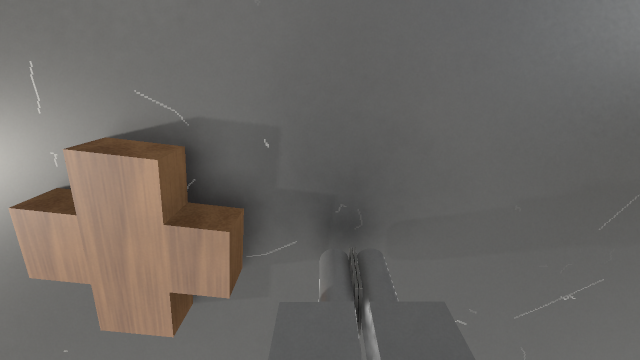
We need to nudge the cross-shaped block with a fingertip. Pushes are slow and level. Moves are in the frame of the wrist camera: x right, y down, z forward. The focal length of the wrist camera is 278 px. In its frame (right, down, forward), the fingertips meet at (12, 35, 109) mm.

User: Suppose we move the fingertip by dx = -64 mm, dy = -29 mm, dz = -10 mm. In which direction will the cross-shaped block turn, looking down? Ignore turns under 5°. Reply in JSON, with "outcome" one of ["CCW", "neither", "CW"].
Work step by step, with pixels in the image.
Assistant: The push goes from (351, 268) to (174, 194).
In the image, it goes mostly left.
The center of mass is at (141, 241). Projected to the push's height, it's at (135, 247).
The push's line passes above the center of mass.
Pushing left, above the center of mass, turns it counterclockwise.
Answer: {"outcome": "CCW"}
